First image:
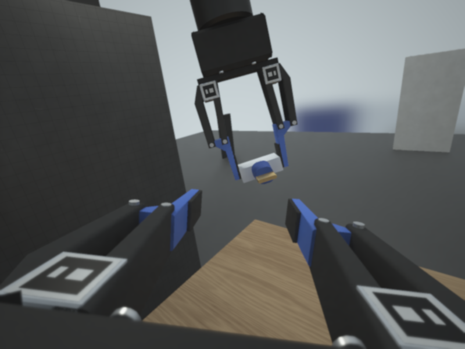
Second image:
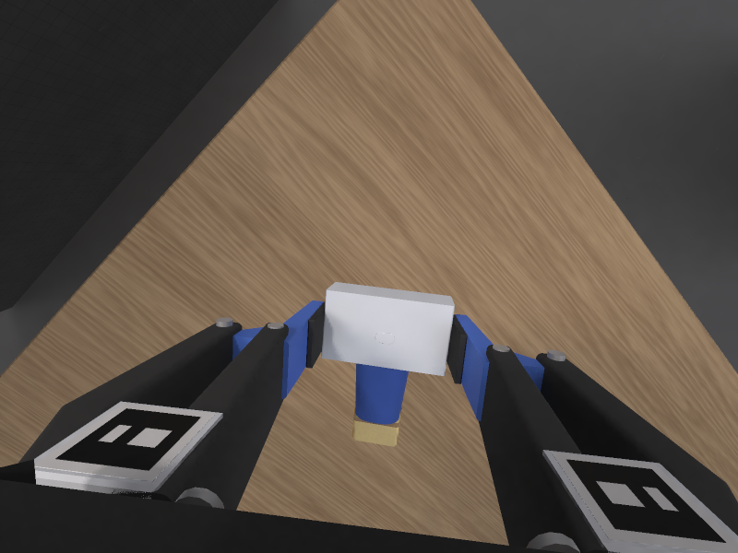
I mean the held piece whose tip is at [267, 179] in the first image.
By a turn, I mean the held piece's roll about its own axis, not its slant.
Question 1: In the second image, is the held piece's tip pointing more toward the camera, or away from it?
away
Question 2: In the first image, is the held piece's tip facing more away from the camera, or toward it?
toward
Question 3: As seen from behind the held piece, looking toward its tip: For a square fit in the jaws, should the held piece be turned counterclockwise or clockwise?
counterclockwise
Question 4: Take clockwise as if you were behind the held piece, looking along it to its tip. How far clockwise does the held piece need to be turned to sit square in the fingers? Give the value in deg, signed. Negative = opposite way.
-3
